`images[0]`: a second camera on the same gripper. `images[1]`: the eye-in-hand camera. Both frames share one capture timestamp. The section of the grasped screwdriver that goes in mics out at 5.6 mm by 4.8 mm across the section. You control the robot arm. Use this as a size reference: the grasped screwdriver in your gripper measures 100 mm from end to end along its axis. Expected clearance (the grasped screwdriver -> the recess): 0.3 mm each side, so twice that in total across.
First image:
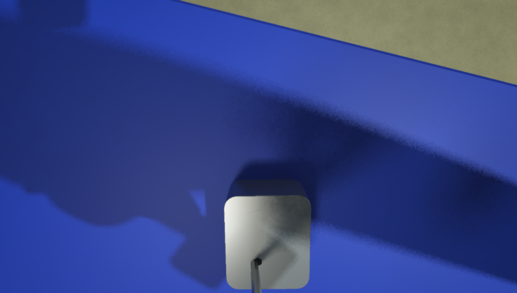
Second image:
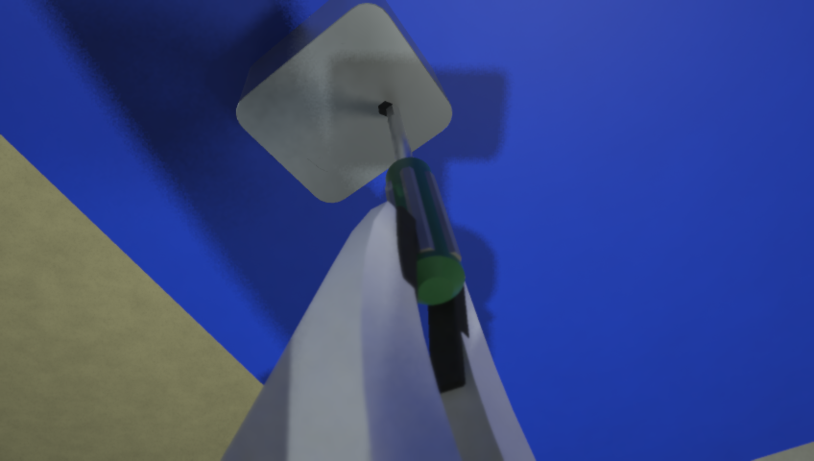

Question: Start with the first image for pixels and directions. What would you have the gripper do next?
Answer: Swing the grasped screwdriver's back end 3 degrees left, pivoting on its tip. Move the grasped screwdriver 2.3 mm right and 1.4 mm towards the camera. Then slide it straight in.
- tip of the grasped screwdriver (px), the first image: (254, 264)
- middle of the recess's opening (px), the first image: (257, 261)
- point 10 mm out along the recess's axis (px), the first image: (257, 270)
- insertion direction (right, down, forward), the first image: [0.00, -0.18, 0.98]
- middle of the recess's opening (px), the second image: (385, 108)
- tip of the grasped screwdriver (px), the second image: (392, 111)
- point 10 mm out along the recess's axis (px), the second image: (388, 120)
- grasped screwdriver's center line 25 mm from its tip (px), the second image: (399, 139)
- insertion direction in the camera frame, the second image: [-0.14, -0.61, 0.78]
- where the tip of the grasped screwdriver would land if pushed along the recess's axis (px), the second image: (392, 111)
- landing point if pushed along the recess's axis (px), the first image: (254, 263)
